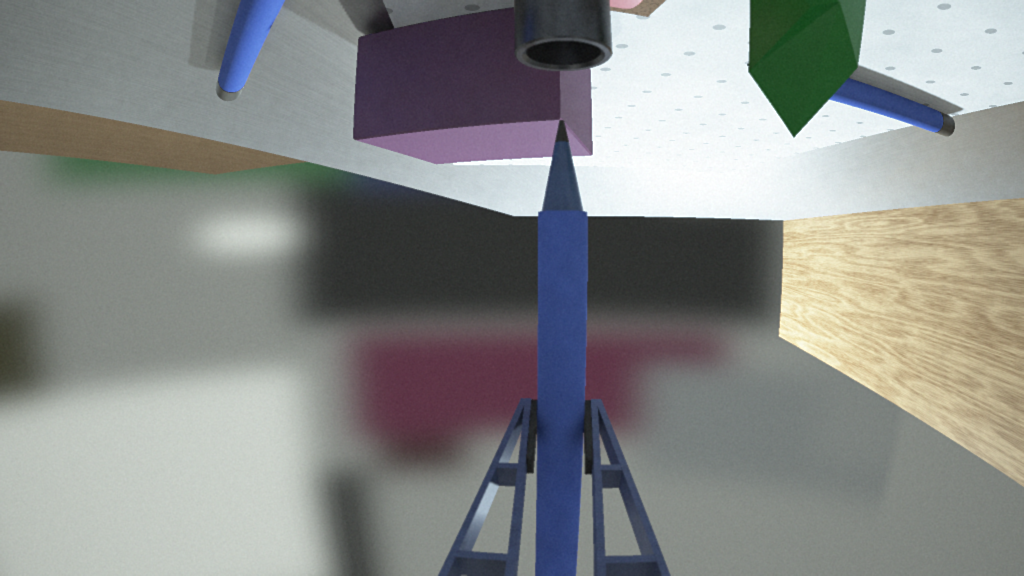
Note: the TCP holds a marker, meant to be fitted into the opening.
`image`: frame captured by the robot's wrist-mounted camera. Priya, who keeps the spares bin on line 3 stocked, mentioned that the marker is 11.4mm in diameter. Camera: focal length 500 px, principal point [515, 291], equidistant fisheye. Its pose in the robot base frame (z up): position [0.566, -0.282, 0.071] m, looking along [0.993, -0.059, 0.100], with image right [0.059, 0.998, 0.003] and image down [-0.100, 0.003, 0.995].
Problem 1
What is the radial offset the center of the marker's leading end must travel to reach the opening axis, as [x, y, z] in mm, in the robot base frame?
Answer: [-14.5, 0.2, 0.0]

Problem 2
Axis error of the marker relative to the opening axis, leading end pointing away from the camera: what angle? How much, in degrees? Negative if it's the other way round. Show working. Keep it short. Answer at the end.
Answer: If it were straight, the marker would be seen about 76° from end-on
It's seen about 76° from end-on
Its rear end leans 76 - 76 = 0°
=> 0

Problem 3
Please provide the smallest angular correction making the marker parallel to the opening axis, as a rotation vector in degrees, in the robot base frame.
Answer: [0, 0, 0]

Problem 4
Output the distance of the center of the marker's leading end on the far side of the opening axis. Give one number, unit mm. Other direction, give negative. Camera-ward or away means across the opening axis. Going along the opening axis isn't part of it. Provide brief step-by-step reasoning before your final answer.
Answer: Leading end at [561, 120], opening at [563, 56]
Gap along the axis ≈ 10.7 mm
Pushed straight in, it lands at [560, 77]
Its miss has a component of 21.6 px away from the camera
Scale that way ≈ 1.49 px/mm
Offset = 21.6 / 1.49 = 14.5 mm
=> +14.5

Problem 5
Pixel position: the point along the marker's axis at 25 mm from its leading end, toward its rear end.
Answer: [562, 227]

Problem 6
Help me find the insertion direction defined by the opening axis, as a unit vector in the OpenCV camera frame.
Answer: [0.00, -0.99, -0.10]

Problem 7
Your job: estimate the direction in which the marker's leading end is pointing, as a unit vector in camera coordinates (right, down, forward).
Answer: [0.00, -0.99, -0.10]

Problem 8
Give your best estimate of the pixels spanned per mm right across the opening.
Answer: 4.8

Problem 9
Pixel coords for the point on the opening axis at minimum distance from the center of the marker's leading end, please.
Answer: [564, 104]

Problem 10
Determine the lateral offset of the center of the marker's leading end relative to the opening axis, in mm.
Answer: 14.5 mm
